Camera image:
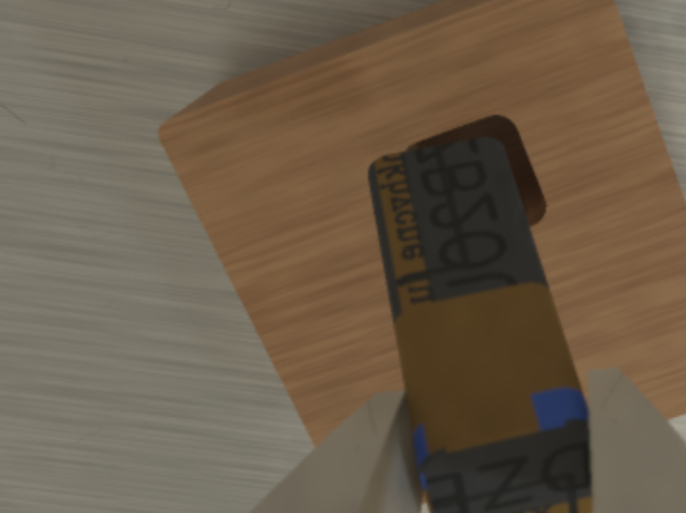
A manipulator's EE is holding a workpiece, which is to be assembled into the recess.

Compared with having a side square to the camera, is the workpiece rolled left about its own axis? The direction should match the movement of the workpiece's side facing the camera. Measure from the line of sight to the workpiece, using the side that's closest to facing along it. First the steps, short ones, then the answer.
Across its tip, its midline runs from x=378, y=209 to x=506, y=185
Square to the camera, that would run from x=378, y=212 to x=505, y=182
So it's rolled about 3° right
=> No
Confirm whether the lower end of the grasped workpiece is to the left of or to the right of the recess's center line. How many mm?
4.6 mm left
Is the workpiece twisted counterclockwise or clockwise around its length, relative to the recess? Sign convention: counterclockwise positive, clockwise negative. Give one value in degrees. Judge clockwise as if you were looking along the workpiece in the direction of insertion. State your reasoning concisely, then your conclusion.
Across its tip, its midline runs from x=378, y=209 to x=506, y=185
Matched to the recess, that would run from x=382, y=221 to x=502, y=173
So it's rolled about 14° clockwise
=> -14
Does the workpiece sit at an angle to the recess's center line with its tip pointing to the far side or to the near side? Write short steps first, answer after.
Tip at x=442, y=197
50 mm back along its center line: x=503, y=444
If it were straight, that would be at x=402, y=321
The difference has a component of 113.7 px to the far side
At about 7.51 px/mm, that's 113.7 / 7.51 = 15.1 mm
Its tail end leans asin(15.1 / 50) = 18° that way, so its tip points to the near side
=> Near side
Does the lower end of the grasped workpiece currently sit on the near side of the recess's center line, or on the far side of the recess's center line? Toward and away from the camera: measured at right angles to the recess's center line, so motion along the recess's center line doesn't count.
Near side
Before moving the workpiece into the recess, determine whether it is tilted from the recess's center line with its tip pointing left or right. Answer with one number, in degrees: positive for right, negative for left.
-19
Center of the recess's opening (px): x=474, y=184
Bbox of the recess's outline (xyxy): [394, 108, 553, 258]
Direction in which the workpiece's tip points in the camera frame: [-0.27, -0.65, 0.71]
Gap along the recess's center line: 30.1 mm
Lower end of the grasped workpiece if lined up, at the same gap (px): x=462, y=237
